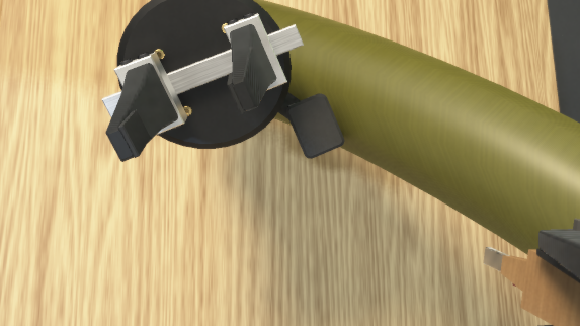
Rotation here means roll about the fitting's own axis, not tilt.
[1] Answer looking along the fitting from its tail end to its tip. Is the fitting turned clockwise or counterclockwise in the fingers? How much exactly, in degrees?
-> clockwise, 7°
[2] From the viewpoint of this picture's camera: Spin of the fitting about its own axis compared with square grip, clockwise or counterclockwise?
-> clockwise
